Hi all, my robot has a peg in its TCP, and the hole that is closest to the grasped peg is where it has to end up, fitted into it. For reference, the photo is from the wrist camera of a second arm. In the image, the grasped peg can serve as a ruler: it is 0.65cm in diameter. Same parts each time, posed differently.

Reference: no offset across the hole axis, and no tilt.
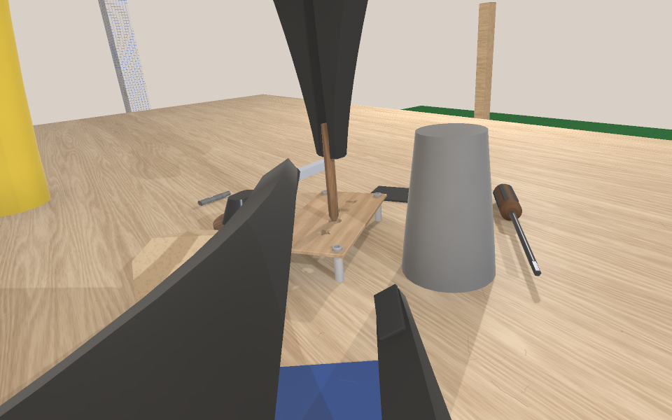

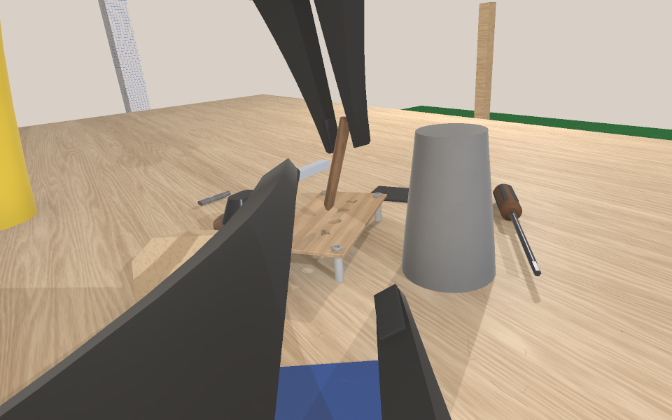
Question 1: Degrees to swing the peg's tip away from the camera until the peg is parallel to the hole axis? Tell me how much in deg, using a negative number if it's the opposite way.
-17
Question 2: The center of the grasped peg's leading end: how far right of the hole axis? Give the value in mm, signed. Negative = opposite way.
-3
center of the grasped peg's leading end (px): [327, 209]
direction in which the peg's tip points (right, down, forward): [-0.16, 0.78, 0.60]

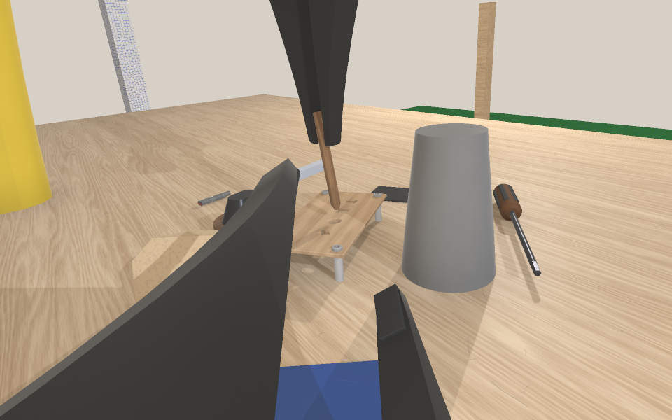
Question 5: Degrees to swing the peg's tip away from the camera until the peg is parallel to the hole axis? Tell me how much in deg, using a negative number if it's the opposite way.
+9
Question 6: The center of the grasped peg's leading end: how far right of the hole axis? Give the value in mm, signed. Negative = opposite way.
+2
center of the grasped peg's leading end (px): [336, 209]
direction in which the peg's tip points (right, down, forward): [0.19, 0.96, 0.22]

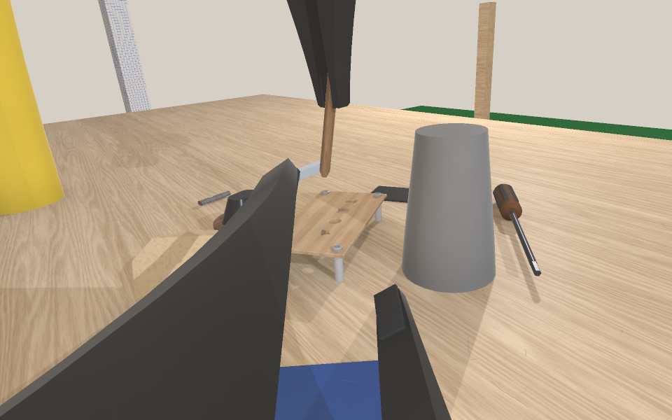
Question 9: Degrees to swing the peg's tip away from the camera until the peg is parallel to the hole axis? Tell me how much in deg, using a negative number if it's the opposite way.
+4
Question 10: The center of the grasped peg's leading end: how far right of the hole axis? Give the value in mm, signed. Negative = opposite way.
-4
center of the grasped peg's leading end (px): [324, 176]
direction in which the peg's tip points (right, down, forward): [-0.09, 0.95, 0.29]
